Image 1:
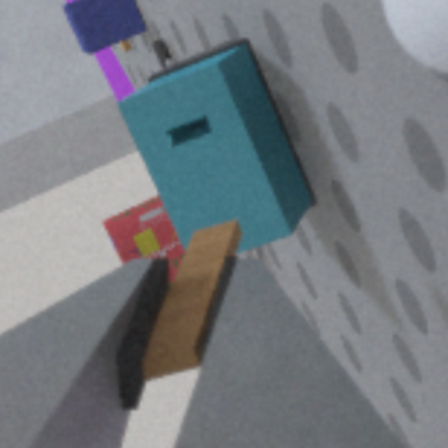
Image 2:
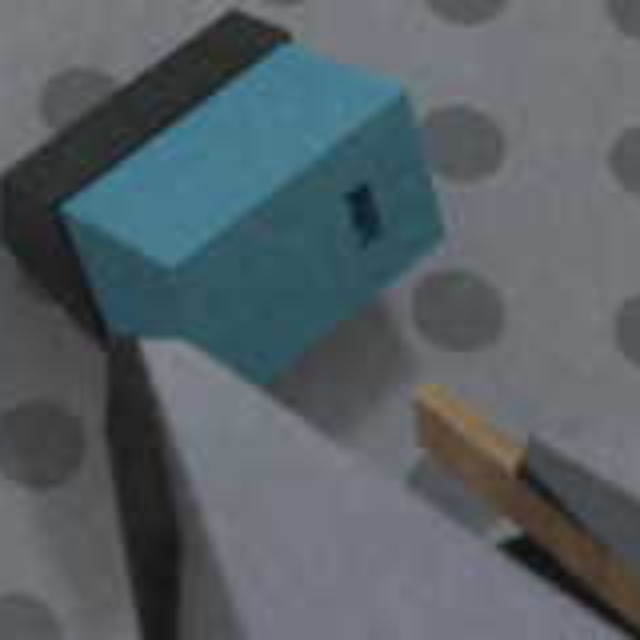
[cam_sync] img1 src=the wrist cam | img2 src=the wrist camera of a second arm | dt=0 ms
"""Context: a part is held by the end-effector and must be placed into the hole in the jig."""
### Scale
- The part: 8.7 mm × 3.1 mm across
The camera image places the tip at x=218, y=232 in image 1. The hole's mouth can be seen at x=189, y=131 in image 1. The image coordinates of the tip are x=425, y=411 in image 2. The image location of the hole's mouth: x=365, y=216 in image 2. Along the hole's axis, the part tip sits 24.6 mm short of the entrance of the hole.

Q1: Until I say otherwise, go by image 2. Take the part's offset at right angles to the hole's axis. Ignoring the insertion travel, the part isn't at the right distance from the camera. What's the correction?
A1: Move it farther from the camera.
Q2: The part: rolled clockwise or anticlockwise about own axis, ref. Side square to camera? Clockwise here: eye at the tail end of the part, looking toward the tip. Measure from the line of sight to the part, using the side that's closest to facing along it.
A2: clockwise
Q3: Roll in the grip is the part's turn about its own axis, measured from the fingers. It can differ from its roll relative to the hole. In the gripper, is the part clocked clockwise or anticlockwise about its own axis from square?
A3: anticlockwise
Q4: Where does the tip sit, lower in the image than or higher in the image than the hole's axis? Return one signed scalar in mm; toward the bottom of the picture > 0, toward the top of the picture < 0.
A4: 17.8
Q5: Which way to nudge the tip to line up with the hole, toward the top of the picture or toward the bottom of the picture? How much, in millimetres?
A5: up, 17.8 mm
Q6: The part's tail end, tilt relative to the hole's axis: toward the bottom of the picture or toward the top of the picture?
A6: down
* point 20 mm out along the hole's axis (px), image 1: x=157, y=158
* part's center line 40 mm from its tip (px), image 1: x=178, y=342
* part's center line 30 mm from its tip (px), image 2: x=609, y=561
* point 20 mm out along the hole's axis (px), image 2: x=483, y=271
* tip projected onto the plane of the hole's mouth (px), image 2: x=283, y=334
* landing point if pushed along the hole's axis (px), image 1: x=251, y=192
